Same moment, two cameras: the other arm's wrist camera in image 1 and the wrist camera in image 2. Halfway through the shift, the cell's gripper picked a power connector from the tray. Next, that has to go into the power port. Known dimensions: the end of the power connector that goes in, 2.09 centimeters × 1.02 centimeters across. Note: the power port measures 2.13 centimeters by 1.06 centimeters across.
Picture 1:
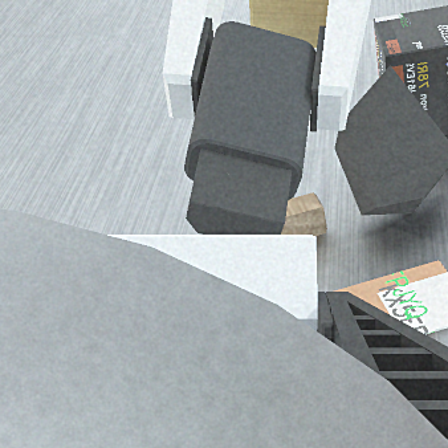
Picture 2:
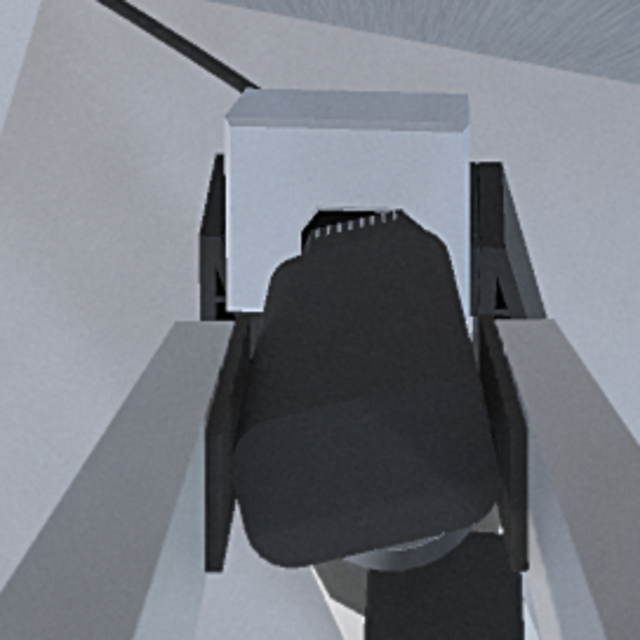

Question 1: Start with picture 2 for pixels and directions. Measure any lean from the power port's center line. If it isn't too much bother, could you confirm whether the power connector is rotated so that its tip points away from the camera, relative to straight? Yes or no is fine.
Yes

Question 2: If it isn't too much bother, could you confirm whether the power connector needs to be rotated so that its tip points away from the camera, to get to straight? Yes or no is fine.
No

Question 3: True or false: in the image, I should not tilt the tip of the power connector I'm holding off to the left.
True

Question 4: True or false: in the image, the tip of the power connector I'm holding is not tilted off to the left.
False

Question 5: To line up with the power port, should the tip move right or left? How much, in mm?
left, 0.8 mm

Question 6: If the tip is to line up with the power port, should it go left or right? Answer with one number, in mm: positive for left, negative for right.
0.8

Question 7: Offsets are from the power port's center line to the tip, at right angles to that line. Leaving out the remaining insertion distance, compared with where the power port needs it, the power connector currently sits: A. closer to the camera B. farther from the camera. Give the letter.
A

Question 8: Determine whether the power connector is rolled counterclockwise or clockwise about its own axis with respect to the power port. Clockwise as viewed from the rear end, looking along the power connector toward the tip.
counterclockwise

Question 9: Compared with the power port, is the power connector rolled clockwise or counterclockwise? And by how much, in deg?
counterclockwise, 13°
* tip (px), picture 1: (233, 227)
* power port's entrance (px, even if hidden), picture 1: (219, 273)
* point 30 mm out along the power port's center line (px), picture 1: (224, 158)
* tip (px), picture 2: (363, 249)
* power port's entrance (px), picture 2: (360, 239)
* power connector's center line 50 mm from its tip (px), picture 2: (365, 434)
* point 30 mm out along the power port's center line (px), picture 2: (339, 332)
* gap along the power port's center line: 15.3 mm
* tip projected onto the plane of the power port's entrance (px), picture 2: (371, 210)
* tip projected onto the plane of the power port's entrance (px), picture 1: (230, 287)

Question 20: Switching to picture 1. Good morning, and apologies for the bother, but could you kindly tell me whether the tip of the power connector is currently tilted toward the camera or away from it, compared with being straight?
Toward

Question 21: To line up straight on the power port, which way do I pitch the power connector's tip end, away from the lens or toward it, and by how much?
Away from the lens, 3°
